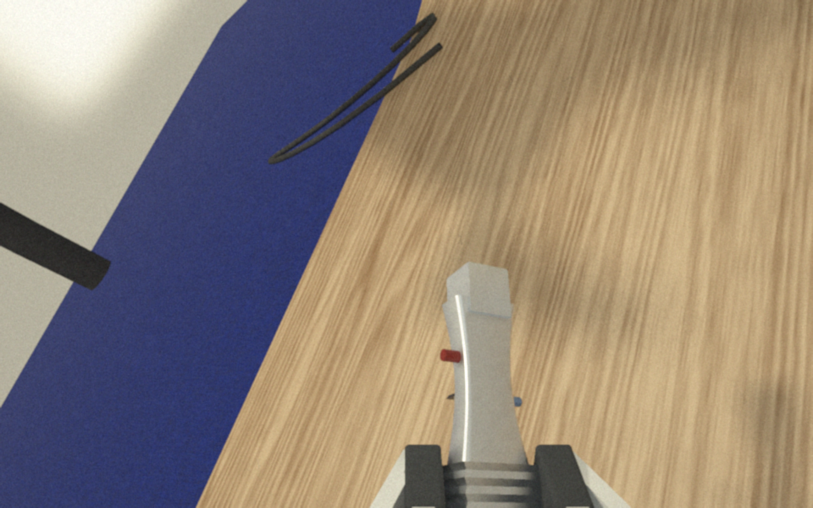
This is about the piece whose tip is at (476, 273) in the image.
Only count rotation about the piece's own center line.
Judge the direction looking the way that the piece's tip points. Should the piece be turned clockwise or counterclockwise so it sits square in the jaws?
counterclockwise
